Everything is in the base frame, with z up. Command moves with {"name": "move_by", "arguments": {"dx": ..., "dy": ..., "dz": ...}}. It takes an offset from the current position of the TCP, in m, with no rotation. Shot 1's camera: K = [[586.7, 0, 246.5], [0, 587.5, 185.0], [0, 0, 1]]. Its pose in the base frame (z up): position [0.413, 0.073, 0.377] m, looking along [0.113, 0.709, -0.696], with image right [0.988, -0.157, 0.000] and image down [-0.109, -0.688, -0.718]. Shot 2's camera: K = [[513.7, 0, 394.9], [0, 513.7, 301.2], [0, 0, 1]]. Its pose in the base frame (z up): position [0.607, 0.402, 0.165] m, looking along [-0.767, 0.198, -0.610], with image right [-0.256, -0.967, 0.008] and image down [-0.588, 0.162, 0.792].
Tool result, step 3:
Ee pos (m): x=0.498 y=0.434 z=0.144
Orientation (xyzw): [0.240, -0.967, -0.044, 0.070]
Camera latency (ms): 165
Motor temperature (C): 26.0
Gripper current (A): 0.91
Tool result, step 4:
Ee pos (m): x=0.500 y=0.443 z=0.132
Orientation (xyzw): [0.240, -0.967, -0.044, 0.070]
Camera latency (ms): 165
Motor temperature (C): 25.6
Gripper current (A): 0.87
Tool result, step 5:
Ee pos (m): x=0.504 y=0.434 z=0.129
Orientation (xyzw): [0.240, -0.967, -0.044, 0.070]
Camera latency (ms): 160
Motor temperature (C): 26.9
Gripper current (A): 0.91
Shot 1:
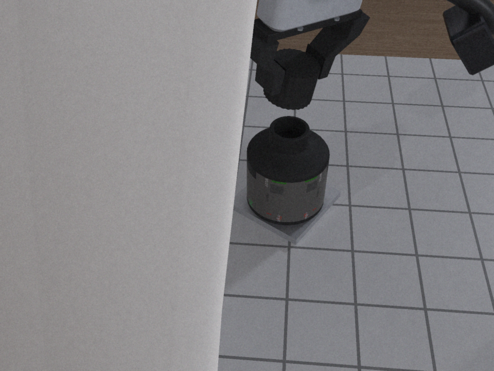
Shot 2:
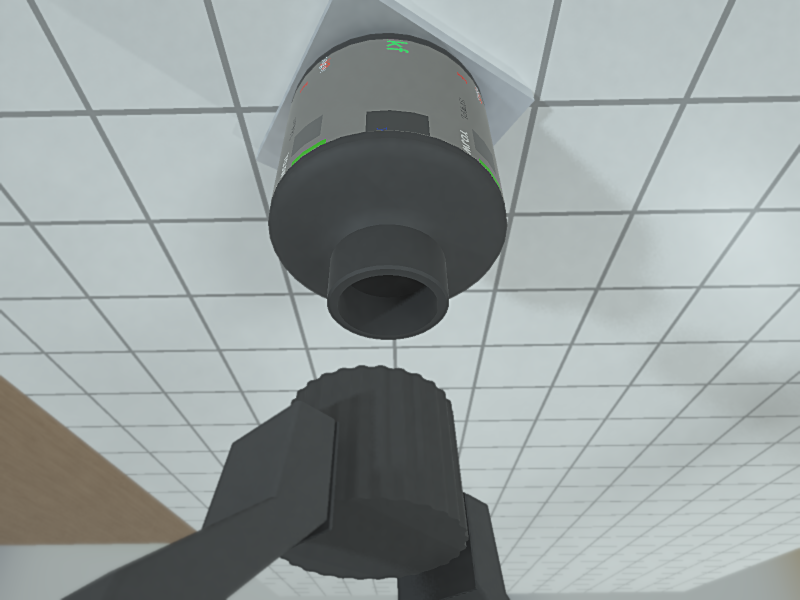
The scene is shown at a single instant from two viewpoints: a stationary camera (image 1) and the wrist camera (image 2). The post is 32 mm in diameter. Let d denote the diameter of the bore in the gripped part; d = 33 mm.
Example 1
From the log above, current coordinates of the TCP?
x=0.504 y=0.434 z=0.129
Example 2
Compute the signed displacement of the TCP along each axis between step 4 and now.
x=0.004 y=-0.009 z=-0.003
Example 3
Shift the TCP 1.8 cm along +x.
{"name": "move_by", "arguments": {"dx": 0.018, "dy": 0.000, "dz": 0.000}}
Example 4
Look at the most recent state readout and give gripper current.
0.91 A
